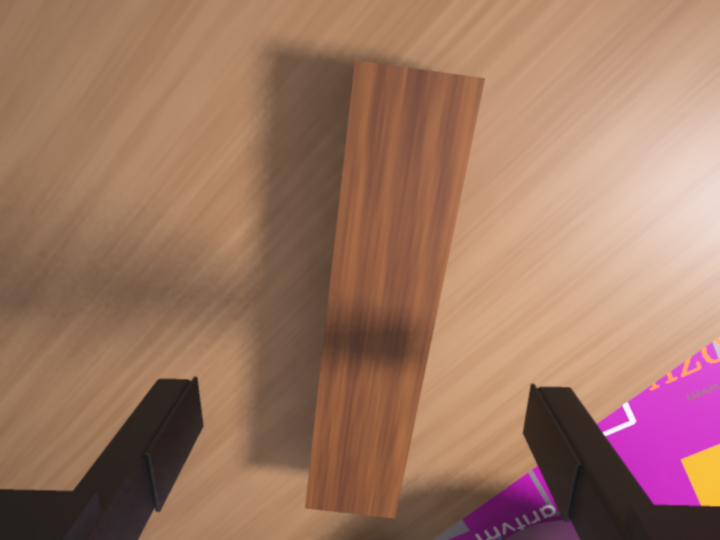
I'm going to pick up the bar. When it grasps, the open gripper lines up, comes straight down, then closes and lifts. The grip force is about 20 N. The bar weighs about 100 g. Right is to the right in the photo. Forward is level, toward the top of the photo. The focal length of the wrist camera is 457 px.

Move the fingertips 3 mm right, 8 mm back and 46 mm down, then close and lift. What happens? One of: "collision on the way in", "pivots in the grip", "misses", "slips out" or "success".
success

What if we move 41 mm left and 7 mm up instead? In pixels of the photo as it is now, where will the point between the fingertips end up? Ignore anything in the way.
[218, 419]

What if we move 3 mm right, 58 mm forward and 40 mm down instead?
[374, 185]

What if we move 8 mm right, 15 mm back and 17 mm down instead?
[386, 410]

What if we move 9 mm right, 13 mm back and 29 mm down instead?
[387, 386]

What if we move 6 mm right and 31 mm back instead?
[381, 487]

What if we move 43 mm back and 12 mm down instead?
[363, 484]
